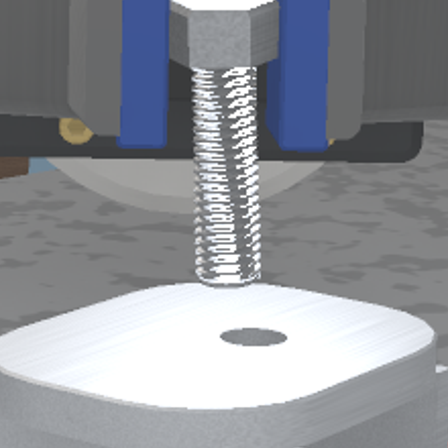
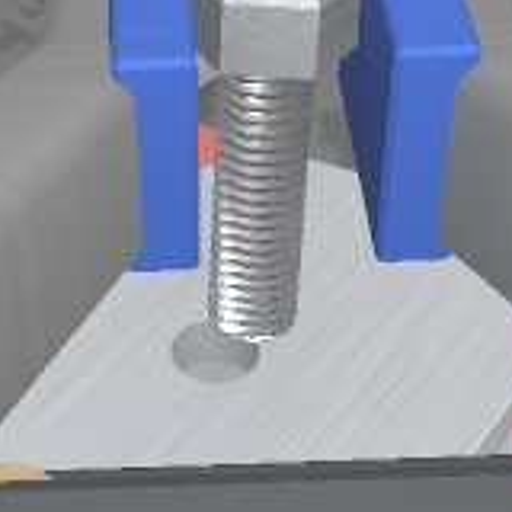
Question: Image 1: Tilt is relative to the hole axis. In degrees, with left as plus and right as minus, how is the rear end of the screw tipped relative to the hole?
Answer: +2°
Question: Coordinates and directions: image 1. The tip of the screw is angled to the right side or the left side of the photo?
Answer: It is angled to the right side.
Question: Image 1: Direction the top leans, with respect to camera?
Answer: Toward the camera.
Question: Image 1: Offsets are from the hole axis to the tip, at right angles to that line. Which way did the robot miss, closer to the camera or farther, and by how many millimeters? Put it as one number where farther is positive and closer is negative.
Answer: +2.2 mm
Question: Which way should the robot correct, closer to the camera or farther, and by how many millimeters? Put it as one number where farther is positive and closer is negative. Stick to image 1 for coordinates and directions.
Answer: -2.2 mm
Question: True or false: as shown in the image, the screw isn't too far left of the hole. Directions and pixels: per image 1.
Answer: False
